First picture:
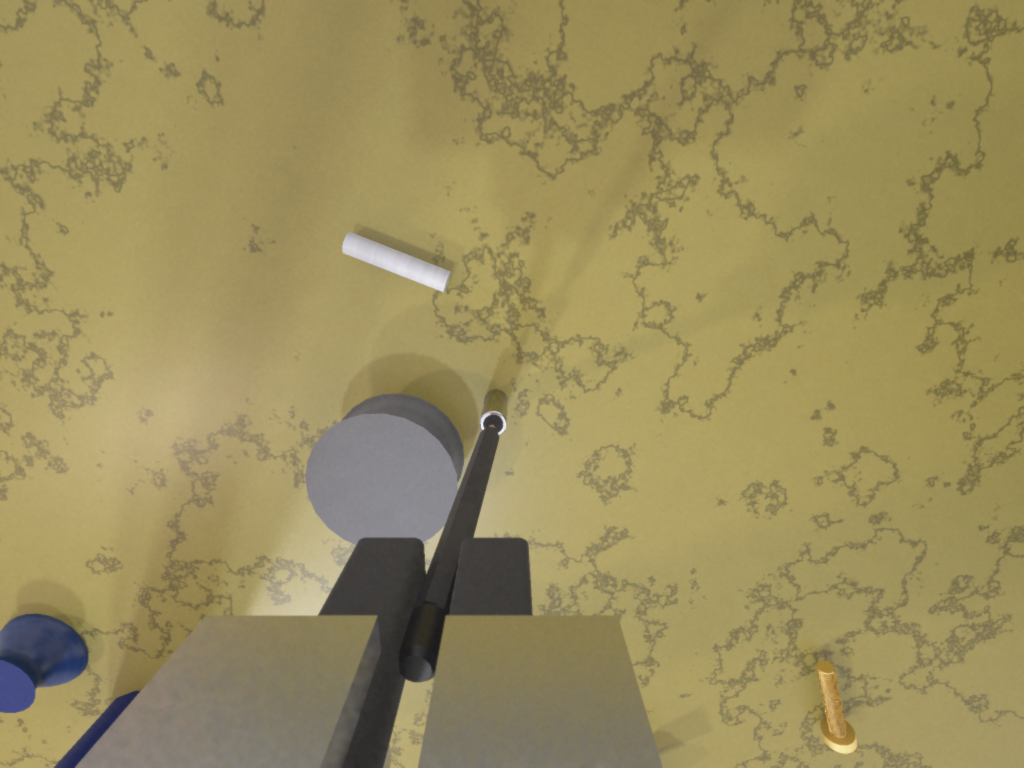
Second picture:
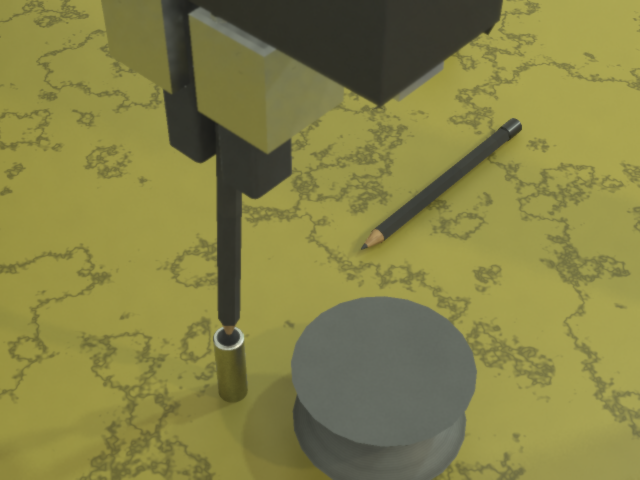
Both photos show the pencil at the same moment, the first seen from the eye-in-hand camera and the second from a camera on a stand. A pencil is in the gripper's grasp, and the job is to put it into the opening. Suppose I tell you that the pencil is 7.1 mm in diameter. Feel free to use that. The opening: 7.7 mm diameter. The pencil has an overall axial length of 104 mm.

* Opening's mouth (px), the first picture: (493, 424)
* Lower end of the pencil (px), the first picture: (493, 424)
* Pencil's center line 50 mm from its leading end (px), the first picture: (471, 491)
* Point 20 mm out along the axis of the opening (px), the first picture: (490, 445)
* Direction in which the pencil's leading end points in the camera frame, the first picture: [0.07, -0.27, 0.96]
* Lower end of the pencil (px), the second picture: (228, 336)
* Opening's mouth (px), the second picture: (228, 336)
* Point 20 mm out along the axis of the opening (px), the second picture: (224, 297)
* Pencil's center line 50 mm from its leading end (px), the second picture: (229, 235)
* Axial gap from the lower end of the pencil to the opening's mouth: 0.2 mm
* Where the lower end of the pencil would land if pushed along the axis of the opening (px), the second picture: (228, 336)
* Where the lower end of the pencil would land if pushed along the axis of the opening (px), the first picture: (493, 424)
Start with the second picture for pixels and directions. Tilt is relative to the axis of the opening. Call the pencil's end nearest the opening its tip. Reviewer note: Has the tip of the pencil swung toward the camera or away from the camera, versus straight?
The tip has swung 3° away from the camera.
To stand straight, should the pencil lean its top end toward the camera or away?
away
